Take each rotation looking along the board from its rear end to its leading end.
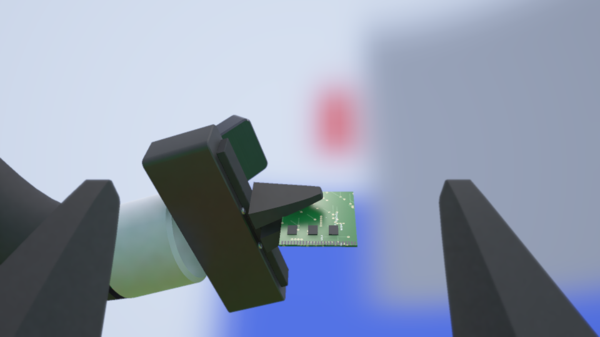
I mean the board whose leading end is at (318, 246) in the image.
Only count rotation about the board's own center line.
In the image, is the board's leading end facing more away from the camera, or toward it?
Toward
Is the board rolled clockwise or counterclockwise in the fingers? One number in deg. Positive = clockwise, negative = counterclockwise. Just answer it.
-17
